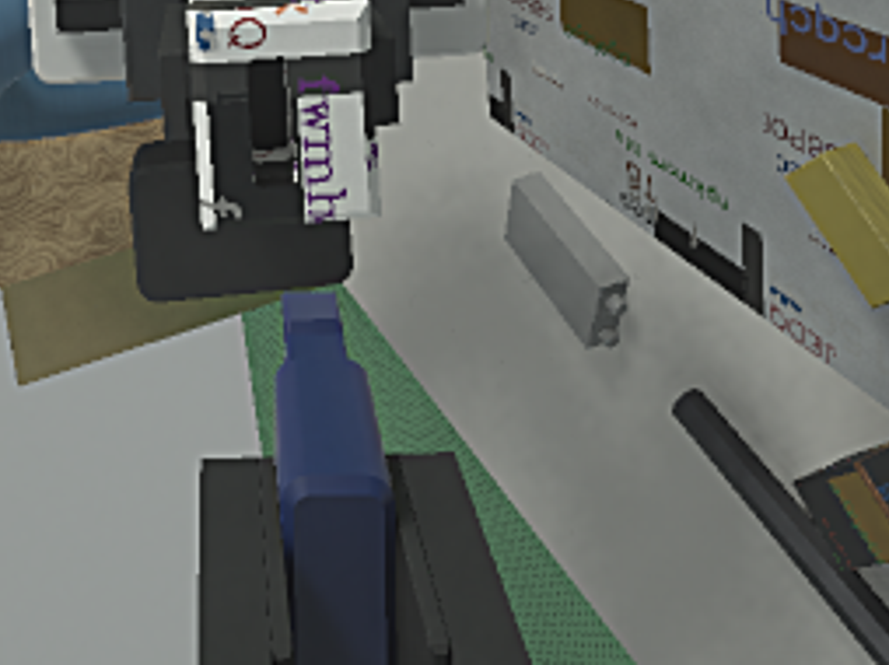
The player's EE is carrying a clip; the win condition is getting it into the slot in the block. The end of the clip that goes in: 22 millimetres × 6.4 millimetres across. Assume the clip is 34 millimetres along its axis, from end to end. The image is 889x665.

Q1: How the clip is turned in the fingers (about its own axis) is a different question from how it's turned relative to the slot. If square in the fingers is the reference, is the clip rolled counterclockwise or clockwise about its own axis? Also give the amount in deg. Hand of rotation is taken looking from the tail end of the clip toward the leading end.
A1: 0°
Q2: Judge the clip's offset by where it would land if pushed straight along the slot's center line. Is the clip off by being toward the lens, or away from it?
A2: Away from the lens, 9.9 mm.
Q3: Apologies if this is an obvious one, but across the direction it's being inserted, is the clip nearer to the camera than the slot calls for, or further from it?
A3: further
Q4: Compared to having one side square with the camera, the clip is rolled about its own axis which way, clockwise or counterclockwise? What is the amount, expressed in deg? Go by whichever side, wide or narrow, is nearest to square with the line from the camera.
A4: clockwise, 6°
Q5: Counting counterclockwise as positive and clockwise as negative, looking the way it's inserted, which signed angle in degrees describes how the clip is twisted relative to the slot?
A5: -3°
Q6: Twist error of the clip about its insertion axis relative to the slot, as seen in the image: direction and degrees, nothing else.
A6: clockwise 3°
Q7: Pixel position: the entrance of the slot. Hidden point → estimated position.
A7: (272, 122)
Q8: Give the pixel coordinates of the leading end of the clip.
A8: (310, 372)
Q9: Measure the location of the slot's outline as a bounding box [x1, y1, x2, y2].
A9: [246, 56, 297, 187]
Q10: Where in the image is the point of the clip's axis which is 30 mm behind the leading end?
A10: (335, 590)
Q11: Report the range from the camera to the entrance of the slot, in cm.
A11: 17.5 cm
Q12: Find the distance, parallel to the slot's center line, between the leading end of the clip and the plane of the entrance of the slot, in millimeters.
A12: 54.8 mm
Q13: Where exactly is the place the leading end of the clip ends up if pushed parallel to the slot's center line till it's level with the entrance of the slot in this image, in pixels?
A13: (277, 177)
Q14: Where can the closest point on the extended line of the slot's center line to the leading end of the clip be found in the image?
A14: (302, 291)
